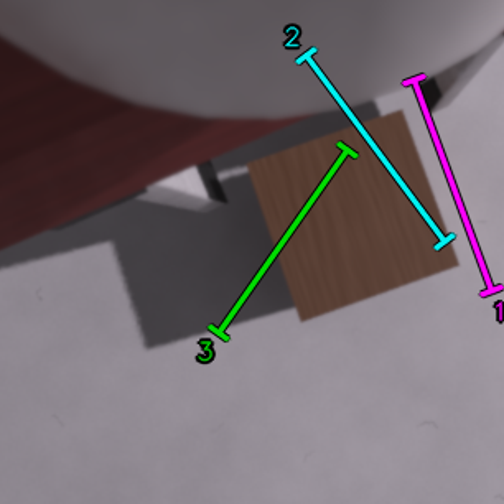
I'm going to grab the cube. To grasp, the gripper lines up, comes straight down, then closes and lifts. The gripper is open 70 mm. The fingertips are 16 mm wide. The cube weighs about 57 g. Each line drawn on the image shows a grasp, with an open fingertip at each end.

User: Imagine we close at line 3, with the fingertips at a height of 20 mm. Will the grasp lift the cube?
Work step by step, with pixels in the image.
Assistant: Open fingertips: (218, 332) and (347, 150)
Way in: a finger hits the cube at (372, 151).
Answer: No.
